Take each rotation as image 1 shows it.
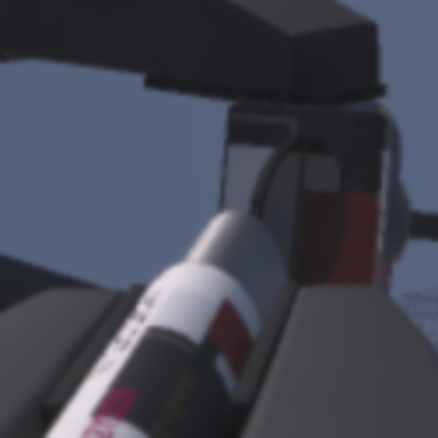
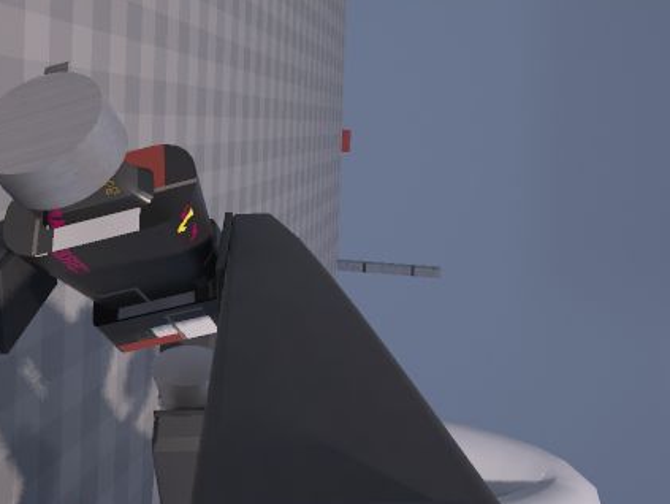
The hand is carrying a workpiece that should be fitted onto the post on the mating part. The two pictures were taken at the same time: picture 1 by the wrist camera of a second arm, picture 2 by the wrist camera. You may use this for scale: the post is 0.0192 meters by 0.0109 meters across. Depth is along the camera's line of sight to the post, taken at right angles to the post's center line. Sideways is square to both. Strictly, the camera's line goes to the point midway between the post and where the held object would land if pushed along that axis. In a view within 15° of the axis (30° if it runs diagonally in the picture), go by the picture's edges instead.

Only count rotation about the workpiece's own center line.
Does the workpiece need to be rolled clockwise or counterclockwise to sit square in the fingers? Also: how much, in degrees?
counterclockwise, 5 degrees
